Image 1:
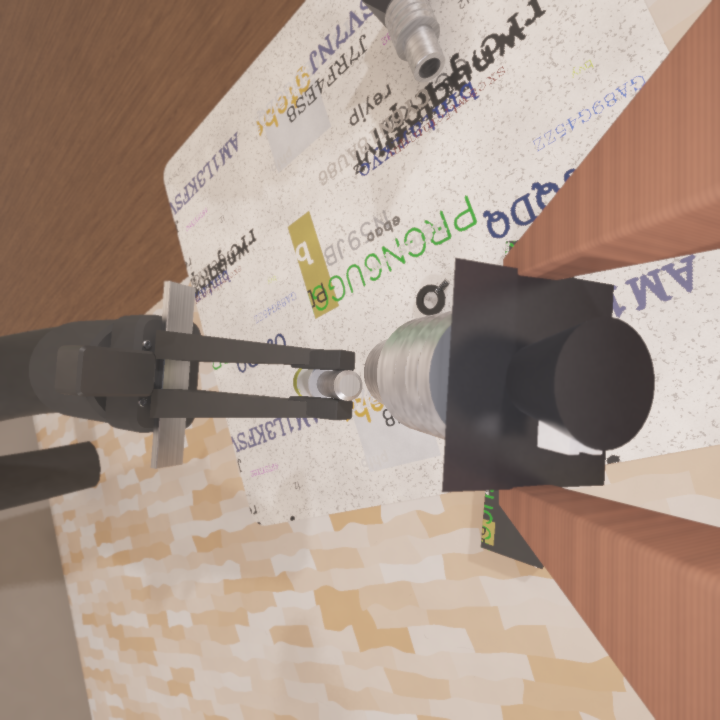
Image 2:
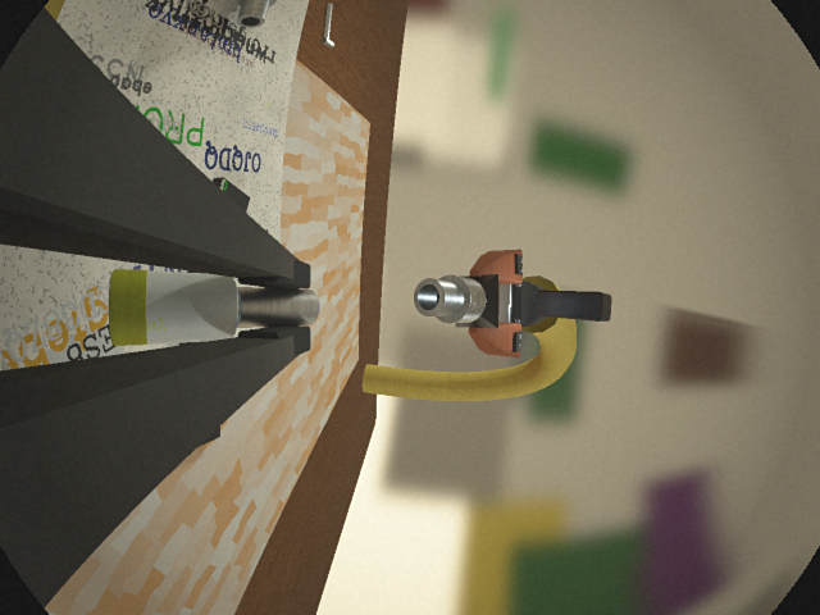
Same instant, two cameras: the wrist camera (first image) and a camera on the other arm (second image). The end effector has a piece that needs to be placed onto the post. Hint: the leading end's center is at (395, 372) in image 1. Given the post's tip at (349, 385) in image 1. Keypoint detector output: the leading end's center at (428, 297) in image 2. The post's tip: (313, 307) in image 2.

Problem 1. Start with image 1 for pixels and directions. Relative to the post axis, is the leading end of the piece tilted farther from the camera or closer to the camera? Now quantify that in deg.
Farther, 1 degree

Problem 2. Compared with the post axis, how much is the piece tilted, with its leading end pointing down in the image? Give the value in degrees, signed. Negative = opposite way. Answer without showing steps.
-1

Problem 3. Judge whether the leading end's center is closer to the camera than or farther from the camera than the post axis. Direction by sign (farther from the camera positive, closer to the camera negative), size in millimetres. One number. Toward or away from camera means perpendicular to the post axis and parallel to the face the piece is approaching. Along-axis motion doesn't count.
-8.4
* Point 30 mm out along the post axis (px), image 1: (375, 387)
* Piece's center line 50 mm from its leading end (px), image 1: (506, 378)
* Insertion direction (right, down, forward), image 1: [-0.35, 0.02, 0.94]
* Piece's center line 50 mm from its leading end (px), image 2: (471, 301)
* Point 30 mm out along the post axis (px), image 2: (368, 307)
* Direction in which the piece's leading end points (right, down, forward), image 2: [-0.64, -0.02, -0.77]
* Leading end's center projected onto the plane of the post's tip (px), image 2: (325, 292)
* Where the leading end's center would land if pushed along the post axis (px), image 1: (332, 372)

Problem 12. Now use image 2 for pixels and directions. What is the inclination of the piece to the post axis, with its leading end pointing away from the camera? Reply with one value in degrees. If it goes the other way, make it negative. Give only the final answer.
1

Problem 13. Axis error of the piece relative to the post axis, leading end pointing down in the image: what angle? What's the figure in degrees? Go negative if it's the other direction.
-1
